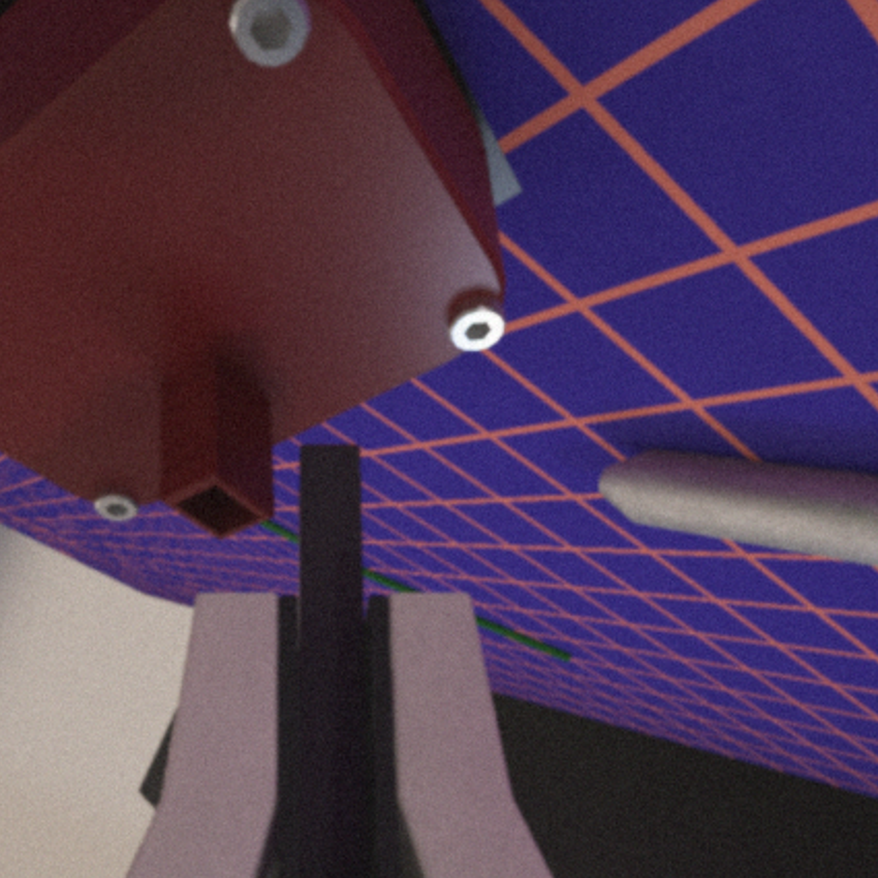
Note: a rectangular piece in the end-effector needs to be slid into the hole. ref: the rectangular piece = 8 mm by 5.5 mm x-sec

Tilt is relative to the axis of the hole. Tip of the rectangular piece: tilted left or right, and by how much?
Right by 2.5°

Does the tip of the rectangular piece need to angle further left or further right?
Further left

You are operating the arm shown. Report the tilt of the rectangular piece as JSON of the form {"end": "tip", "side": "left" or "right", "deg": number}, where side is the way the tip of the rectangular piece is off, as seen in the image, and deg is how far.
{"end": "tip", "side": "right", "deg": 2.5}

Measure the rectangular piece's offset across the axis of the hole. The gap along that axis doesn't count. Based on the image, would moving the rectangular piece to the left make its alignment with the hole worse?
No

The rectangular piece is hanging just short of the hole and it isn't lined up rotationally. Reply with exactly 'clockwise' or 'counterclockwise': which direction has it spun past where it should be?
clockwise

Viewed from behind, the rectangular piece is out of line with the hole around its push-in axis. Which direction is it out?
Clockwise

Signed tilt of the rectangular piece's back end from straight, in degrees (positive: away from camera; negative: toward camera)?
+3.1°

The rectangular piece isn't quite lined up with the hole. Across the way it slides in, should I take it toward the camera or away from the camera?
away
